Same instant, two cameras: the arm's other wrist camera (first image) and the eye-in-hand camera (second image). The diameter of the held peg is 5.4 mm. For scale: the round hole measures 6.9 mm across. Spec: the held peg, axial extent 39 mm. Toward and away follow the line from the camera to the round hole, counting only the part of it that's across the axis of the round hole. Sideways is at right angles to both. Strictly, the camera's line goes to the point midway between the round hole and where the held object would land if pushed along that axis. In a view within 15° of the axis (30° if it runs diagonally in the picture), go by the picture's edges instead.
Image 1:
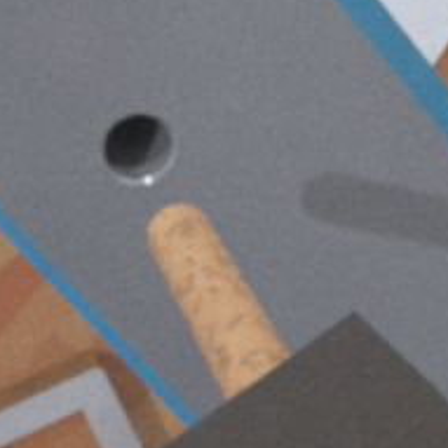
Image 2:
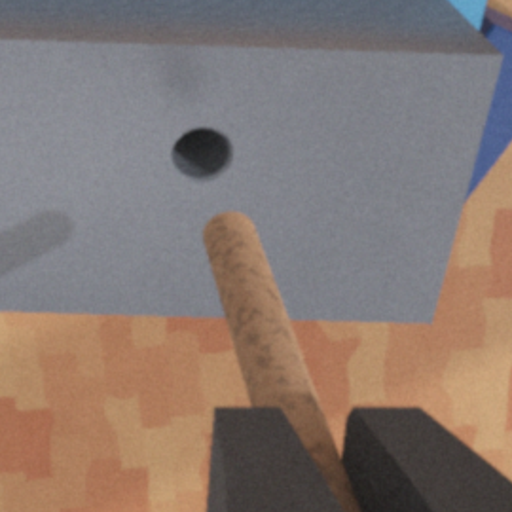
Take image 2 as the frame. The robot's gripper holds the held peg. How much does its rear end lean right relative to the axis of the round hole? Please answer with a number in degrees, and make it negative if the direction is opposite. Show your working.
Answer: Tip at (228, 233)
20 mm back along its center line: (272, 366)
If it were straight, that would be at (272, 366)
The difference has a component of 0.0 px left
At about 11.72 px/mm, that's 0.0 / 11.72 = 0.0 mm
Its rear end leans asin(0.0 / 20) = 0° that way
Final answer: 0

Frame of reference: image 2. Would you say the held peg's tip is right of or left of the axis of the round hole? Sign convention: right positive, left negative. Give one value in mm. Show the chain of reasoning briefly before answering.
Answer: Tip at (228, 233), round hole at (200, 155)
Gap along the axis ≈ 17.2 mm
Pushed straight in, it lands at (201, 150)
Its miss has a component of 1.8 px right
Scale that way ≈ 8.54 px/mm
Offset = 1.8 / 8.54 = 0.2 mm
Final answer: 0.2

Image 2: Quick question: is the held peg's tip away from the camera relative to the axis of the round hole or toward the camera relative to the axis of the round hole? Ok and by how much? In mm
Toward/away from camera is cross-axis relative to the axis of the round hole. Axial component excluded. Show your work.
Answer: Image 2: tip at (228, 233), round hole at (200, 155)
Image 1: tip at (178, 233), round hole at (139, 149)
Let g be the gap along the axis, d the offset away from image 2's camera, and s the offset to the right in image 2
s ≈ 0.2 mm
In image 2 it looks 8.5 mm out along the axis: 0.53 g + 0.85 d = 8.5
In image 1 it looks 7.8 mm out along the axis: 0.45 g - 0.49 d - 0.75 s = 7.8
Solving: g = 17.0 mm, d = -0.6 mm
Final answer: 0.6 mm toward

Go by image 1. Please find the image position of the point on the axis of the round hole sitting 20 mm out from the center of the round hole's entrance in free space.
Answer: (193, 243)

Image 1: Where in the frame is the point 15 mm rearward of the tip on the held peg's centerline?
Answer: (229, 325)

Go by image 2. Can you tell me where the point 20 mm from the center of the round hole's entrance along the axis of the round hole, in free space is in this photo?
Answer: (233, 255)

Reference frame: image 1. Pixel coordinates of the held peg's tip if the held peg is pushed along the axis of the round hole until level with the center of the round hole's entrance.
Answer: (134, 153)

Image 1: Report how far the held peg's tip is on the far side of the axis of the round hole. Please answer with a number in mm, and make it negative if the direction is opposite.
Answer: 0.2
